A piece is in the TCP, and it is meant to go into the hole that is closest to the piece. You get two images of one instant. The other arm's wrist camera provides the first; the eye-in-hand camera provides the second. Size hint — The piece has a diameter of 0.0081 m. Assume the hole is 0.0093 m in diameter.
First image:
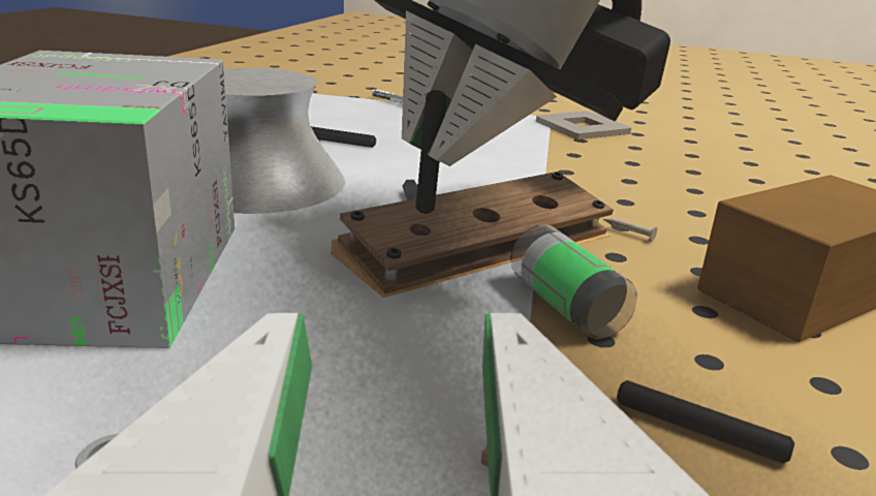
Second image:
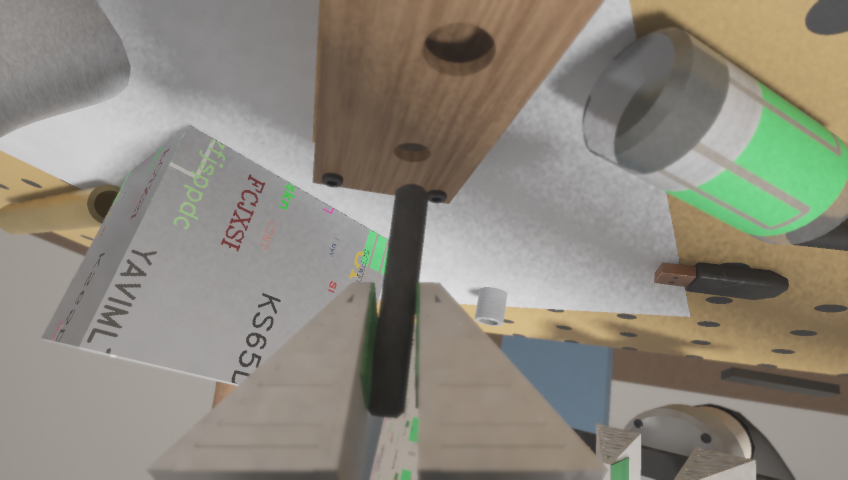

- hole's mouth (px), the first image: [420, 229]
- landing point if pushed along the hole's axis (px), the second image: [415, 152]
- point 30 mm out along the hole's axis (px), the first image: [430, 167]
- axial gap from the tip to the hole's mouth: 10.0 mm

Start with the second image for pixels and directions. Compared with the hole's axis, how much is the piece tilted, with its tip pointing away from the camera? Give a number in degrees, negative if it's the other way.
-1
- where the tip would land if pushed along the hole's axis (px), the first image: [421, 230]

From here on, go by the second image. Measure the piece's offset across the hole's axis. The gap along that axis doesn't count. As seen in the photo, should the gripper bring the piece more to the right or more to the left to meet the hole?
It should bring it more to the left.

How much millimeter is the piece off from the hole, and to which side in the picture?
0.7 mm to the right
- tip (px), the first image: [424, 210]
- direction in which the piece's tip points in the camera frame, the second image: [0.10, -0.94, 0.32]

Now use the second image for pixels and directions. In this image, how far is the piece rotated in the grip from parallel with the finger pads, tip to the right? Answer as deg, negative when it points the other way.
6
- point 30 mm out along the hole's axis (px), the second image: [404, 268]
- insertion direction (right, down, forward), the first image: [-0.15, 0.83, 0.54]
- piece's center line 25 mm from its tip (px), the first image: [430, 156]

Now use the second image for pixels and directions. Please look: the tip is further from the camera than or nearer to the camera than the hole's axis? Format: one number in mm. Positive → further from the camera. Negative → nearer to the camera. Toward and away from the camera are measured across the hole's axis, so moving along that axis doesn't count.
-0.1
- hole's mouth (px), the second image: [412, 152]
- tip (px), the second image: [412, 188]

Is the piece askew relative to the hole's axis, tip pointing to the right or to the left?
right

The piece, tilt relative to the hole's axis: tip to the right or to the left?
right
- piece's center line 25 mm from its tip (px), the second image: [400, 289]

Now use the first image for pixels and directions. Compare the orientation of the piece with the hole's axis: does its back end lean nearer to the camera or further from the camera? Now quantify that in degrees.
1° further

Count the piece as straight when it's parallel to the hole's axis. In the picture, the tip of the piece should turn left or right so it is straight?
left

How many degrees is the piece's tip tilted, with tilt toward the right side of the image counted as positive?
3°
